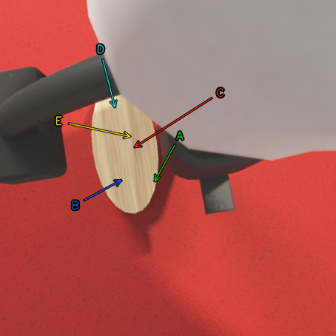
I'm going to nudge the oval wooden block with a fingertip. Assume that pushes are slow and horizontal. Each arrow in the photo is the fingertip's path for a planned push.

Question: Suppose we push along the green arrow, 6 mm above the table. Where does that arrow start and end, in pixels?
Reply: From [174, 144] to [154, 181]

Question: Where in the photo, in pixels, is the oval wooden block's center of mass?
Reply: [125, 150]

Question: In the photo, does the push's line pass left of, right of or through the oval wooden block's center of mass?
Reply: Right of it

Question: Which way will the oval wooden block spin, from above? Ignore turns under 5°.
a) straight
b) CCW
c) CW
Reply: c
